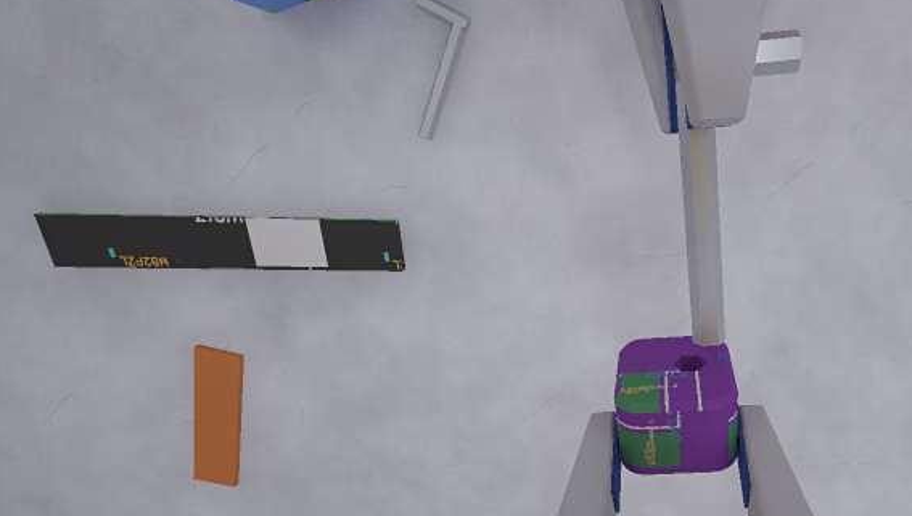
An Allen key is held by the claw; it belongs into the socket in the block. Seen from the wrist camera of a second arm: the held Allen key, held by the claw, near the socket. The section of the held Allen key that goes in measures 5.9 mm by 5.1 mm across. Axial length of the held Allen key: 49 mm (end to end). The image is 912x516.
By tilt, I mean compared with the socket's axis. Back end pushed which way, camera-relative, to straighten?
Toward the camera.
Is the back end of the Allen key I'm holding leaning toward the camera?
No.
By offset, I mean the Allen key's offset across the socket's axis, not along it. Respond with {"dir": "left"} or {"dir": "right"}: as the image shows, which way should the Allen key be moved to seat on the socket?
{"dir": "left"}
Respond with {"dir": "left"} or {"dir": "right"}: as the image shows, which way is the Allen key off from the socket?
{"dir": "right"}
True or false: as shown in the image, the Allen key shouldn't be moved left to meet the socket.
False
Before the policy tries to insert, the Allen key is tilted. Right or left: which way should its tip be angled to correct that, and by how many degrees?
Left, 2 degrees
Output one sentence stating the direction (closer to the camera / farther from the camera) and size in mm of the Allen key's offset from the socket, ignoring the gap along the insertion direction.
The Allen key is 4 mm closer to the camera.
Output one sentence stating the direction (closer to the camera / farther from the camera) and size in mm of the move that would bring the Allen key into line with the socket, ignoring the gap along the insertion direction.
Move it 4 mm farther from the camera.
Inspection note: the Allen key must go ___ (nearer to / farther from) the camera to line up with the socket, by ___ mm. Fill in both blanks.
Farther from, 4 mm
